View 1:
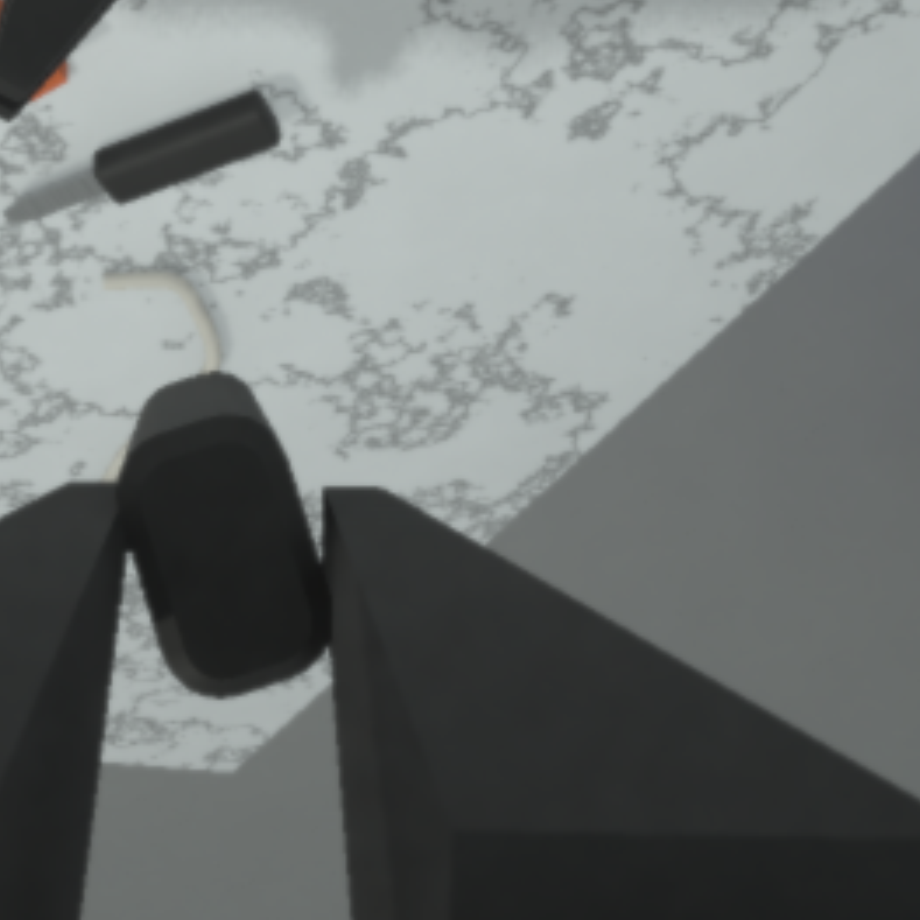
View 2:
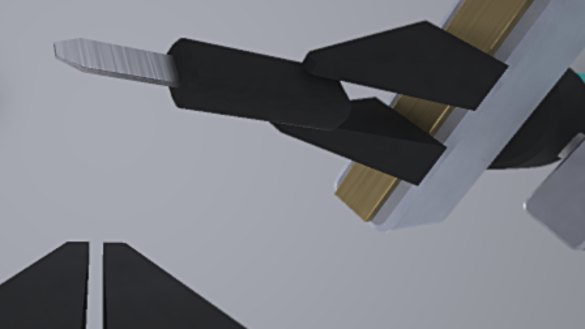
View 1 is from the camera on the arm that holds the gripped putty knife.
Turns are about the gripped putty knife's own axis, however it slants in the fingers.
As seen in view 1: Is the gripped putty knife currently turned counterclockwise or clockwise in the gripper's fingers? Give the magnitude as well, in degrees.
counterclockwise, 18.7°

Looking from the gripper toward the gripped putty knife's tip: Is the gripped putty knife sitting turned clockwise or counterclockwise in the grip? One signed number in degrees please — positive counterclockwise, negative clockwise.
18.7

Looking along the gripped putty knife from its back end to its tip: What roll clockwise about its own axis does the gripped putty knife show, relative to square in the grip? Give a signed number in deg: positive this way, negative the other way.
-18.7

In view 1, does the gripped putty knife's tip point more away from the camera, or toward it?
away
